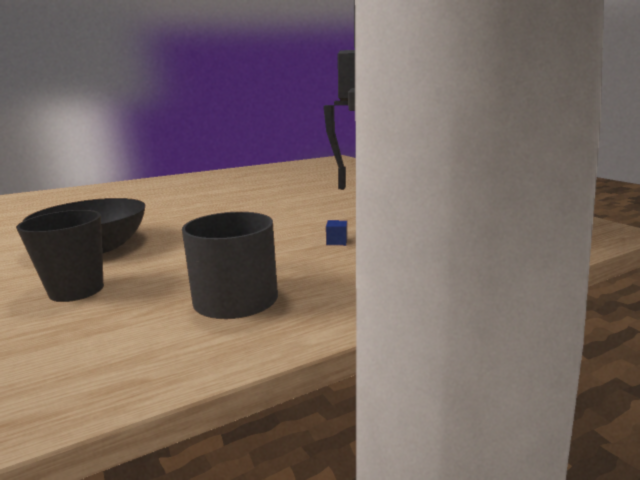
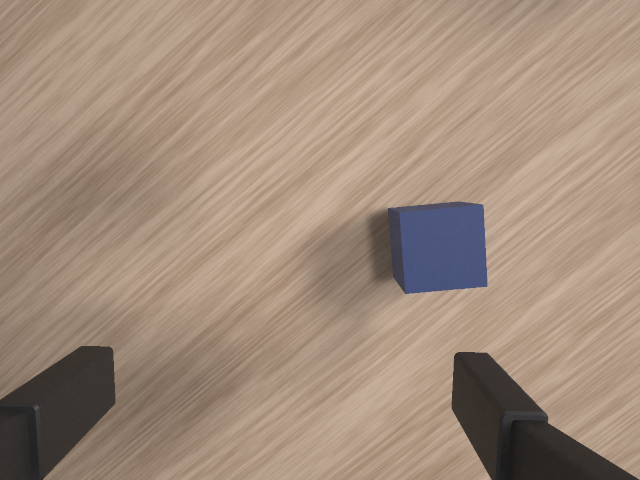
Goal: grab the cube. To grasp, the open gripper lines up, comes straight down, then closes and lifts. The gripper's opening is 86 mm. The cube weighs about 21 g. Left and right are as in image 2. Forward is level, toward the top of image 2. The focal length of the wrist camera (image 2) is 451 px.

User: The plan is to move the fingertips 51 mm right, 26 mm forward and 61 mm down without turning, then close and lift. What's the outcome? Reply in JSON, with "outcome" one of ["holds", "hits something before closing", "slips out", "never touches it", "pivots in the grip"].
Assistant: {"outcome": "holds"}

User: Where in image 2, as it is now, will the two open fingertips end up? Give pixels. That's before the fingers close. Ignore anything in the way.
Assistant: (319, 245) and (545, 248)

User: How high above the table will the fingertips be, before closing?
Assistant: 11 mm
